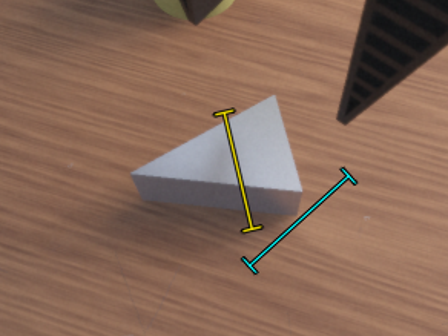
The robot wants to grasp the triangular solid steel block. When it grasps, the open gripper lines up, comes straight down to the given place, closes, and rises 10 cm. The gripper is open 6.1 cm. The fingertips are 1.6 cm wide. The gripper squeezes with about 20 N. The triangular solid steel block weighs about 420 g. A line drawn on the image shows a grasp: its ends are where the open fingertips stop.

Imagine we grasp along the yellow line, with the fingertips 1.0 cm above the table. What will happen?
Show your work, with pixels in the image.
Open fingertips: (224, 112) and (252, 229)
Way in: clear.
The fingers overlap it by 2.2 cm from their tips.
Width at the pads: 3.8 cm
Once gripped, the pads press on it about 20° from head-on.
Weight: about 420 g
Center of mass: (237, 166), 0.0 cm horizontally from the middle of where it's gripped
The pads can hold that.
Answer: It's held firmly, and lifts cleanly.
